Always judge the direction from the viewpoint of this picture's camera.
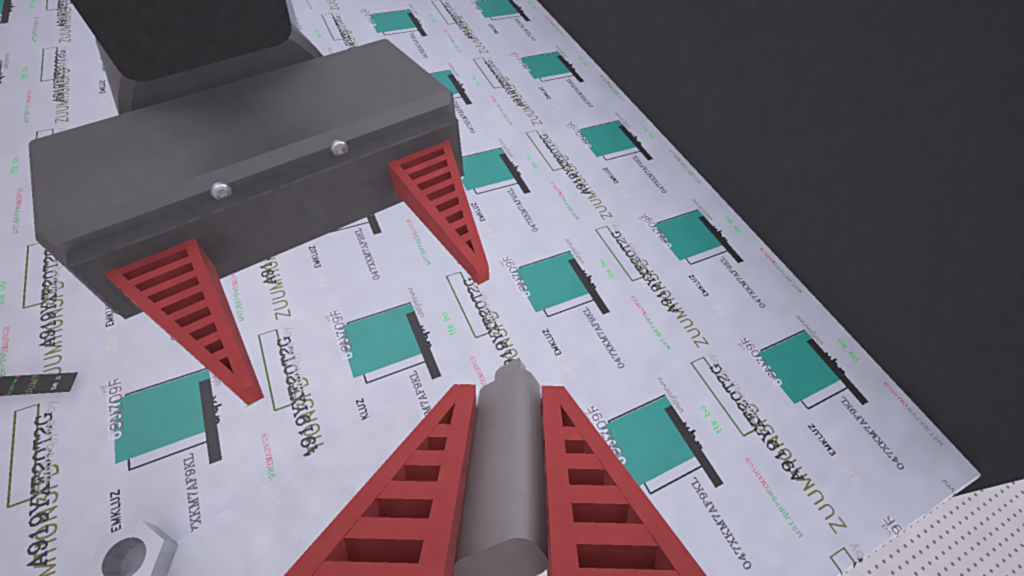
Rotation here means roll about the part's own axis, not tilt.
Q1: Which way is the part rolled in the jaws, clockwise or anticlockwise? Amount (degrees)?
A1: anticlockwise, 32 degrees
